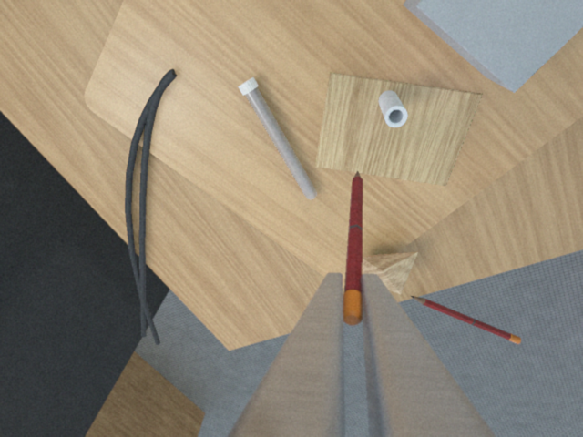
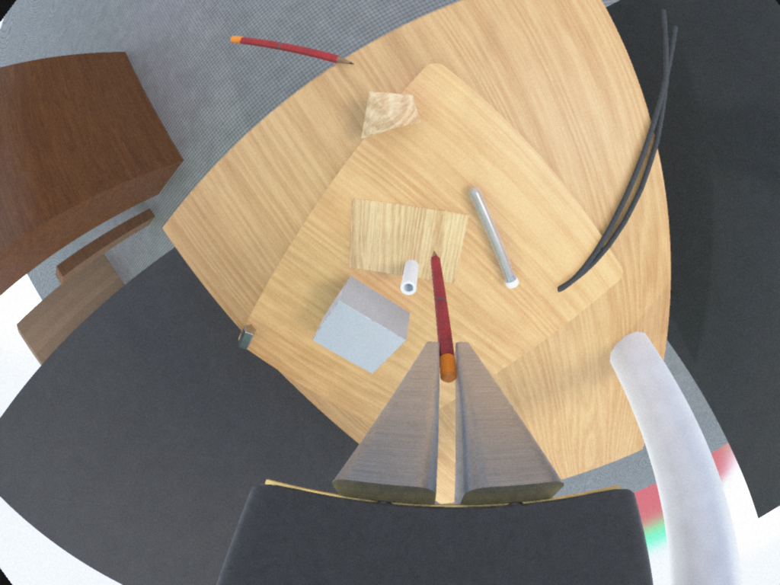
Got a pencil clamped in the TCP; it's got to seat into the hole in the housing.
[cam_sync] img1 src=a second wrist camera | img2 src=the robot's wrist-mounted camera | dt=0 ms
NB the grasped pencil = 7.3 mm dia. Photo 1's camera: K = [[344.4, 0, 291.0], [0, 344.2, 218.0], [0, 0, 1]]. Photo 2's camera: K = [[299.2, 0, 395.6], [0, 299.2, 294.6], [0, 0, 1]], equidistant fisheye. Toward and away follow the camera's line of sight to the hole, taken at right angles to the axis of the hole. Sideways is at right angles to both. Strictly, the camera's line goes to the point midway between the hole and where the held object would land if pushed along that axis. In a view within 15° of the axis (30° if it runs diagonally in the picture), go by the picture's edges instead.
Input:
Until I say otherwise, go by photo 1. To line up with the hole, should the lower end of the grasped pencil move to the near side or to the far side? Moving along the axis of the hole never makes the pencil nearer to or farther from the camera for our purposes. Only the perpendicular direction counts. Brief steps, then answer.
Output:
Photo 1: leading end at (357, 171), hole at (396, 116)
Photo 2: leading end at (434, 251), hole at (408, 288)
Let g be the gap along the axis, d the offset away from photo 1's camera, and s the offset to the right in photo 1
s ≈ -30.9 mm
In photo 1 it looks 19.8 mm out along the axis: 0.32 g + 0.93 d + 0.2 s = 19.8
In photo 2 it looks -31.5 mm out along the axis: 0.53 g - 0.76 d + 0.38 s = -31.5
Solving: g = 1.9 mm, d = 27.3 mm
=> Near side
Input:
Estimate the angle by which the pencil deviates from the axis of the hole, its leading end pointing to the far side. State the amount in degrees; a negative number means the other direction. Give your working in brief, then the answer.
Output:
Leading end at (357, 171)
50 mm back along its center line: (356, 209)
If it were straight, that would be at (361, 210)
The difference has a component of 1.7 px to the near side
At about 1.58 px/mm, that's 1.7 / 1.58 = 1.1 mm
Its back end leans asin(1.1 / 50) = 1° that way, so its leading end points to the far side
=> +1
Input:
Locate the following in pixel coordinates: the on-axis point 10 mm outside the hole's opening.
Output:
(398, 121)
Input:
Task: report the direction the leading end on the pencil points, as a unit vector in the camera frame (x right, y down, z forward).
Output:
[0.18, -0.53, 0.83]
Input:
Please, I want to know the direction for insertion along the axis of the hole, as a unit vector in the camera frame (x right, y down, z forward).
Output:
[0.12, -0.54, 0.84]
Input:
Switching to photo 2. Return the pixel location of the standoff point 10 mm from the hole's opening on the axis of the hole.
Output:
(407, 294)
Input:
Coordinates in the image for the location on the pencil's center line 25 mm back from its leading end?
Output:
(436, 266)
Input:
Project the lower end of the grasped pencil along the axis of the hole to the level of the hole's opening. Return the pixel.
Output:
(434, 250)
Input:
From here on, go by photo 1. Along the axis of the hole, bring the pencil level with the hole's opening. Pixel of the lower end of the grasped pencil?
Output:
(357, 170)
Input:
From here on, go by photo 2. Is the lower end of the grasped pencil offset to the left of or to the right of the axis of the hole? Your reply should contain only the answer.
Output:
Right
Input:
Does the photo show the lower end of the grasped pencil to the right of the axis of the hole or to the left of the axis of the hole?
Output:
Right
